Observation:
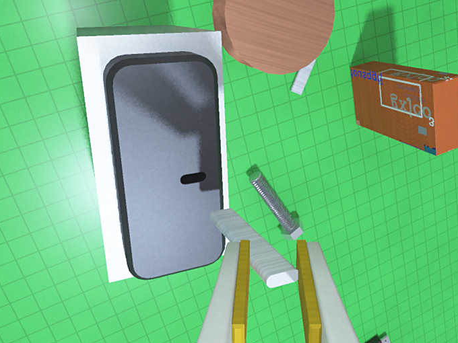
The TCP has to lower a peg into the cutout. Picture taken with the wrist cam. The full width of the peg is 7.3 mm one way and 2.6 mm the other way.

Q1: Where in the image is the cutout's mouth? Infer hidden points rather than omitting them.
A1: [193, 178]
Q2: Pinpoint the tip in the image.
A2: [221, 214]
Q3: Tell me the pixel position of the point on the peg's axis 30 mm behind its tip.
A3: [264, 259]
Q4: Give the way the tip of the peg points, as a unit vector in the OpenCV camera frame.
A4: [-0.40, -0.14, 0.91]
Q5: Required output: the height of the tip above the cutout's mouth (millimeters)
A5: 9.6 mm
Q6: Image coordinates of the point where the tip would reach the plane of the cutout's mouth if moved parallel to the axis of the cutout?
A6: [211, 200]
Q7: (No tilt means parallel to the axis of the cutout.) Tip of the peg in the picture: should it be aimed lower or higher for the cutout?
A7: higher
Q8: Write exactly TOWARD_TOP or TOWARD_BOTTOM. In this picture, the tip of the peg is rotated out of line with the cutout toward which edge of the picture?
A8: TOWARD_BOTTOM
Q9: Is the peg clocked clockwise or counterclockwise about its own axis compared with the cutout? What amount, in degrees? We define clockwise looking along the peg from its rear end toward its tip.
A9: clockwise, 1 deg
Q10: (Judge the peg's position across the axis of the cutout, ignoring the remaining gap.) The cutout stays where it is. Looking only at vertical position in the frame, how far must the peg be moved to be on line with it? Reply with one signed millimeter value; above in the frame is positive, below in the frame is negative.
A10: +8.0 mm
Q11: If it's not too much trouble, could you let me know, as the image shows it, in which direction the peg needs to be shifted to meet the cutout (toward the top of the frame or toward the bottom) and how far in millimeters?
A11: Toward the top of the frame, 8.0 mm
